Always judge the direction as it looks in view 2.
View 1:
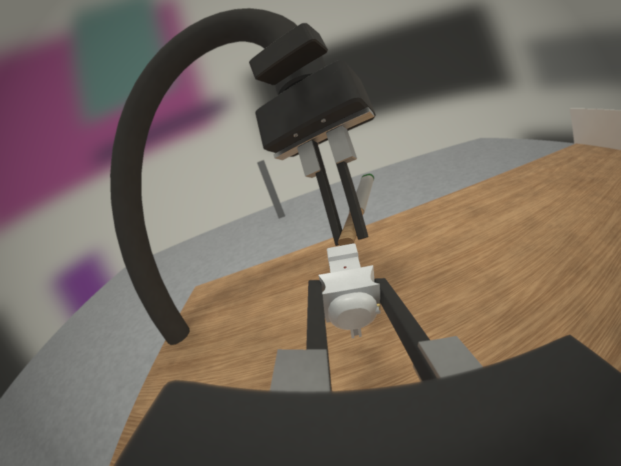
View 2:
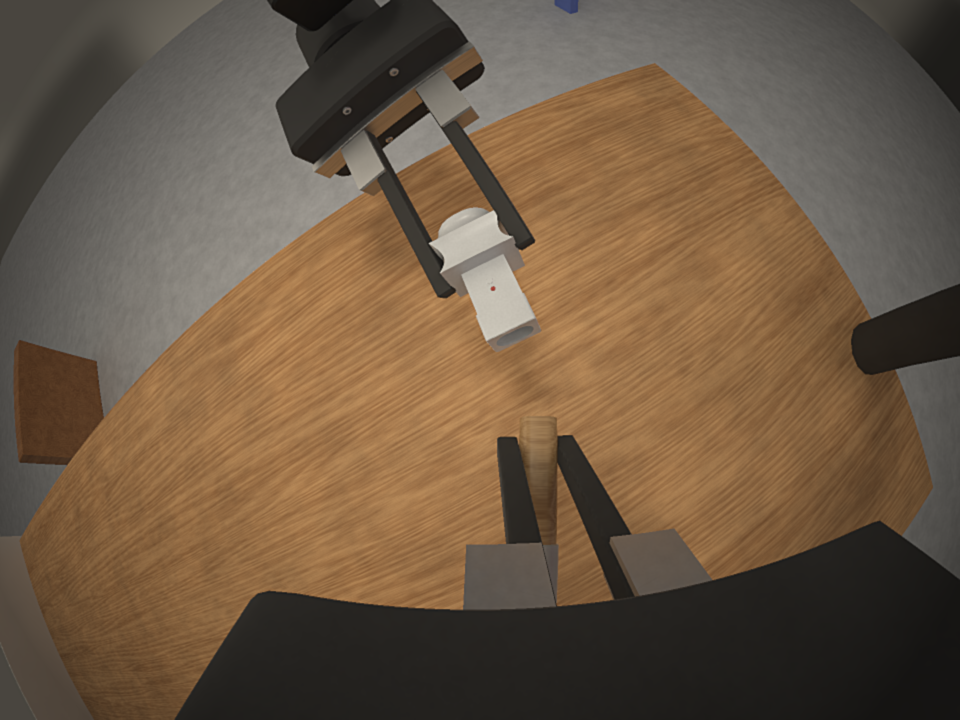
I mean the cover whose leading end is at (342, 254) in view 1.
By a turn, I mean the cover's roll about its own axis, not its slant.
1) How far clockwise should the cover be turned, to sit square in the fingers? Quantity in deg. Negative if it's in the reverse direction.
-11
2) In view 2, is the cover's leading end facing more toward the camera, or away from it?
toward
